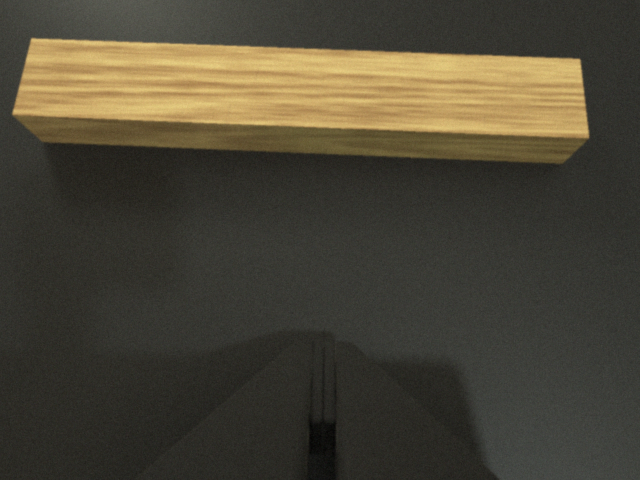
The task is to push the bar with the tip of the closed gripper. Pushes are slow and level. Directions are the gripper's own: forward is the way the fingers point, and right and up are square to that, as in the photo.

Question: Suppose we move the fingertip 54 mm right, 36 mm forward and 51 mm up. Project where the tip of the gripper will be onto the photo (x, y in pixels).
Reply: [554, 94]

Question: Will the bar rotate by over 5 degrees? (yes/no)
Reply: yes
